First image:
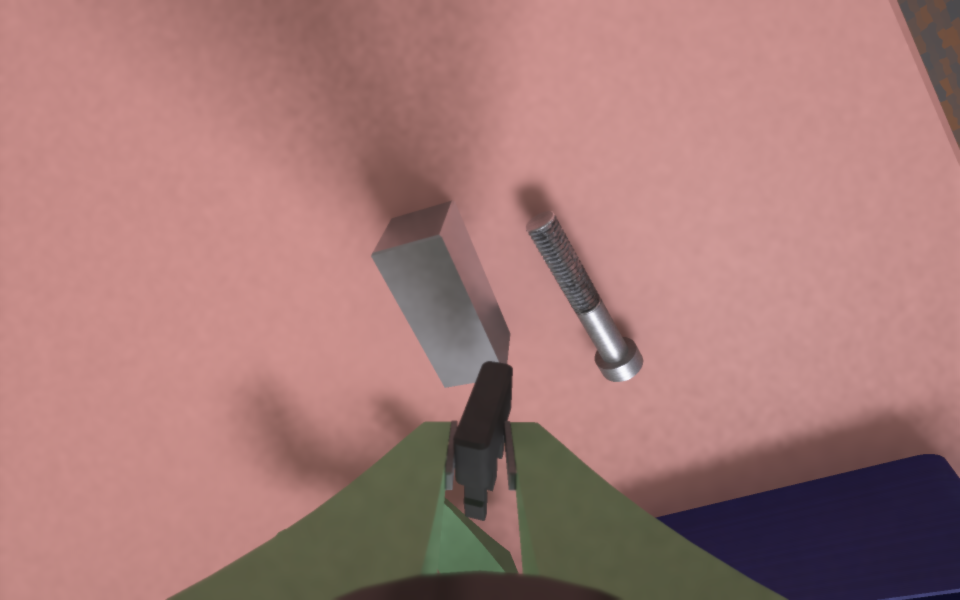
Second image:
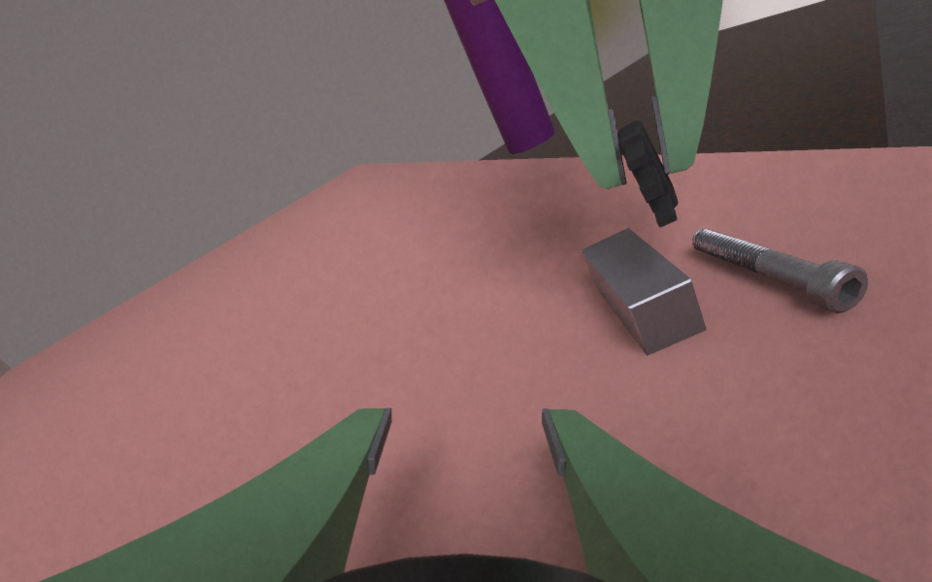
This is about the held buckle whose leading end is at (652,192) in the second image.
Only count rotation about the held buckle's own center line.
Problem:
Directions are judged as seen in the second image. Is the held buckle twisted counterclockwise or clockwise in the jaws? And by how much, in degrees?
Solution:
Counterclockwise, 14.7°
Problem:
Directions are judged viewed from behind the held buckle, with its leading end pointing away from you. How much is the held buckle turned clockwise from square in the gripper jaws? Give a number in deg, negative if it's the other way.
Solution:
+14.7
